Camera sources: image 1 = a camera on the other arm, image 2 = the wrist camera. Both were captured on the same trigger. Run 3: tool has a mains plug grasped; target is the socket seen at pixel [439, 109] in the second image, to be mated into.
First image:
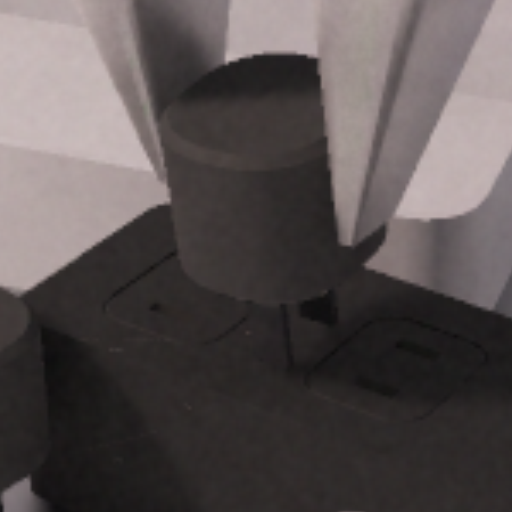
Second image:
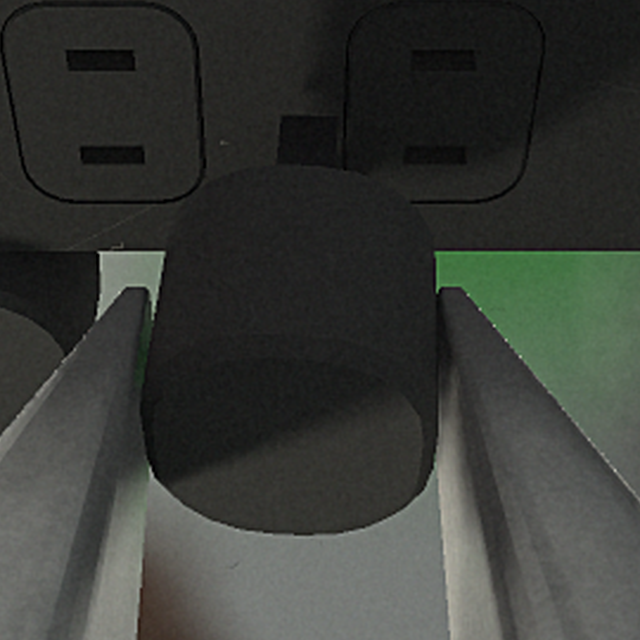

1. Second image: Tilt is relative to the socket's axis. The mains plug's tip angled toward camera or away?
toward

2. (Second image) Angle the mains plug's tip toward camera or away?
away

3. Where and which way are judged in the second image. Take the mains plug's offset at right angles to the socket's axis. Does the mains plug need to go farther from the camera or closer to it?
Closer to the camera, by 4.0 mm.

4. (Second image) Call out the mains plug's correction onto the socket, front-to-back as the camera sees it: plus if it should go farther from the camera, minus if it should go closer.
-4.0 mm

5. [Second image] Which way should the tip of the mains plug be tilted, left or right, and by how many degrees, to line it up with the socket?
Left, 3.9 degrees

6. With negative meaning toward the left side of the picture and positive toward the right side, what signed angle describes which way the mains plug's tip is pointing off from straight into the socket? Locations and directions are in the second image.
+3.9°

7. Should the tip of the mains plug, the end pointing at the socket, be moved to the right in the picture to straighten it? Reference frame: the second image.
No

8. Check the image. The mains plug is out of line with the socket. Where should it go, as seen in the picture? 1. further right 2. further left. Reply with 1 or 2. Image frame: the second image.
1

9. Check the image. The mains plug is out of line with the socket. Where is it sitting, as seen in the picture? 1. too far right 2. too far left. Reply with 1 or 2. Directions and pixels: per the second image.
2
